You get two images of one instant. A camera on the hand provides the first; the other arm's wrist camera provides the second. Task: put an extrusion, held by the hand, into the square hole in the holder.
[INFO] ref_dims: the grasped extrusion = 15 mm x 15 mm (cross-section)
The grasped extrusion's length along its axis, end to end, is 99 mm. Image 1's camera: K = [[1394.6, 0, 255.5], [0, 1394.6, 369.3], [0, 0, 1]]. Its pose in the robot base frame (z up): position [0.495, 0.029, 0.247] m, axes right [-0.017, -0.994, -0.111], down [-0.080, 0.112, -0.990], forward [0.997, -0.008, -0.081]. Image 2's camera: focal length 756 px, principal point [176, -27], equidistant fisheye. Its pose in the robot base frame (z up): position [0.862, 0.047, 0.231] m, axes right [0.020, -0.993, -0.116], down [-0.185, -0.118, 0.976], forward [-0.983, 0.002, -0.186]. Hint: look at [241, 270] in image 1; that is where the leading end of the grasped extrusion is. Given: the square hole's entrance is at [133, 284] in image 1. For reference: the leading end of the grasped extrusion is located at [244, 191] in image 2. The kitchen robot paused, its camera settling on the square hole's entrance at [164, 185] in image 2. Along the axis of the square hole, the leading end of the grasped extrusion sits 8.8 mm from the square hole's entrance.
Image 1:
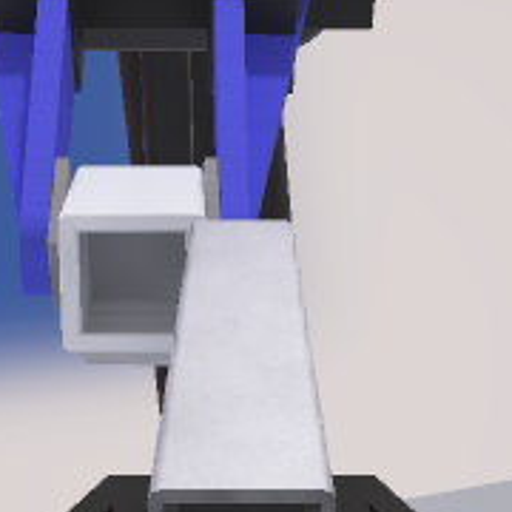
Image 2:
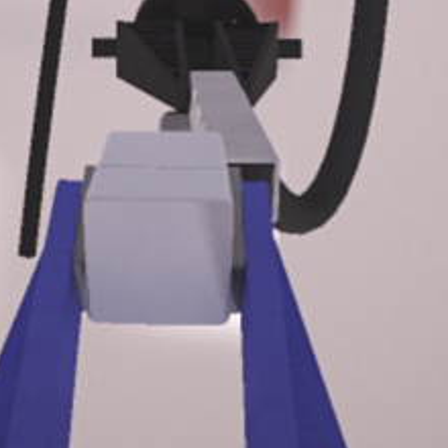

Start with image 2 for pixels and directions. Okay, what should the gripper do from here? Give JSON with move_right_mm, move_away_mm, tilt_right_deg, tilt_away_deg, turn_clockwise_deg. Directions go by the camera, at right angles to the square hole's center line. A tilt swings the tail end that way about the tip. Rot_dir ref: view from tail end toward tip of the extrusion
{"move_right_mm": -16.0, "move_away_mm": -6.0, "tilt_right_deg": 2, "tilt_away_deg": -1, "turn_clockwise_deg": 0}

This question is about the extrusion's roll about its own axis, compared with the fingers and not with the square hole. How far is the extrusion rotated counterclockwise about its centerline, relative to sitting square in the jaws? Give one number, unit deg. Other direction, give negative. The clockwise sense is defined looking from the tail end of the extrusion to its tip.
0.0
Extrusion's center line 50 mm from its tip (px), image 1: [241, 379]
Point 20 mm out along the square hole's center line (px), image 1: [127, 324]
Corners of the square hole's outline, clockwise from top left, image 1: [77, 232], [186, 232], [187, 335], [81, 335]
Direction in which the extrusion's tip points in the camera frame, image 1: [-0.01, -0.32, 0.95]
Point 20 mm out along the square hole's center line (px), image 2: [167, 153]
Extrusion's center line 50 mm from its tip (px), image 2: [223, 130]
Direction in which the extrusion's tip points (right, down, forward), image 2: [0.02, 0.06, -1.00]
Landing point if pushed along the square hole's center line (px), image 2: [247, 207]
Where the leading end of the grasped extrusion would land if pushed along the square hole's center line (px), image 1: [239, 254]

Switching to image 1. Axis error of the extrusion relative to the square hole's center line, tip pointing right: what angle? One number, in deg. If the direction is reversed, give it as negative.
2.1

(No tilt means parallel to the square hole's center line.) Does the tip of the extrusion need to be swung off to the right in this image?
No.
